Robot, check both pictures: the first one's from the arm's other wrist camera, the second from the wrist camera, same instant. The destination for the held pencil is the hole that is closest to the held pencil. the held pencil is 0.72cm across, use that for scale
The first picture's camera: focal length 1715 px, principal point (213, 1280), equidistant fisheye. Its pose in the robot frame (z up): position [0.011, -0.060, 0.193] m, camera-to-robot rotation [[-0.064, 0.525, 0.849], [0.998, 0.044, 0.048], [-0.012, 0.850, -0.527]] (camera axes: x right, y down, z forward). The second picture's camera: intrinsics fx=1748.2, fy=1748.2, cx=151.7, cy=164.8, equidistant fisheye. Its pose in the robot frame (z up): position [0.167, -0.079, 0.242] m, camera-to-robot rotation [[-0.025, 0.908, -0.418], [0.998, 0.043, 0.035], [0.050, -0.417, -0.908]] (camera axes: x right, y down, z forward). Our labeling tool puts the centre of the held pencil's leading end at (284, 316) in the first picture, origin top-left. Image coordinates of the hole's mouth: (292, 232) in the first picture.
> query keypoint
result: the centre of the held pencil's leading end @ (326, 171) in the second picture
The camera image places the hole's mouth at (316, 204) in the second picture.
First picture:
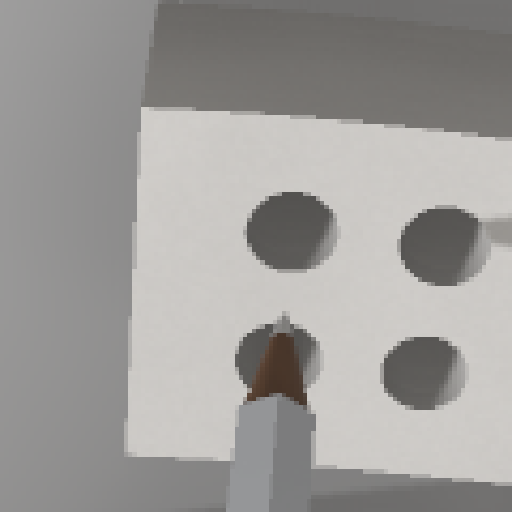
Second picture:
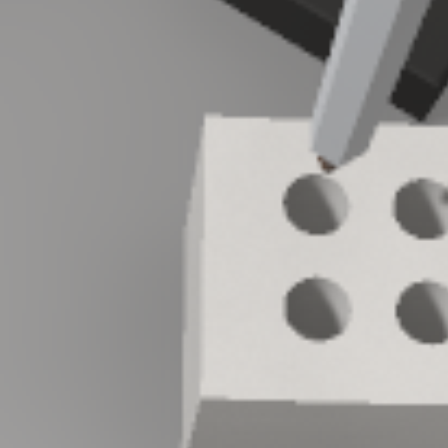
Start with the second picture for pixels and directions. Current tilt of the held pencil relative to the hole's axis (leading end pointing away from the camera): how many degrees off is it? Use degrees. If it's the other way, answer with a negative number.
+10

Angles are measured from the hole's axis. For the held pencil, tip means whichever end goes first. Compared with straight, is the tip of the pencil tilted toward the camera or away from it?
The tip is tilted 10° away from the camera.

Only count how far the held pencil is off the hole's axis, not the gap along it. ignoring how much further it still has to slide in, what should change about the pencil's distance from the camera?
make it farther

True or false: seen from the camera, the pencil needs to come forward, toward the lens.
False

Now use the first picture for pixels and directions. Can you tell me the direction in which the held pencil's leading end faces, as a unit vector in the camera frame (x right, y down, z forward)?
[0.07, -0.93, 0.37]

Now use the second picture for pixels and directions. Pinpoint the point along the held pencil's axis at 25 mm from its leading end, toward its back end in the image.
(346, 113)

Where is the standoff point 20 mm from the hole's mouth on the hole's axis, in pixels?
(339, 137)

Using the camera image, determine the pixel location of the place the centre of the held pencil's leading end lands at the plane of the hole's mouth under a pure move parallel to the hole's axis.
(310, 219)

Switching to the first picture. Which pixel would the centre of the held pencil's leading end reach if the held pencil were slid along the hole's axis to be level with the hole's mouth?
(281, 251)

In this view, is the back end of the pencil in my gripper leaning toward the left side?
Yes
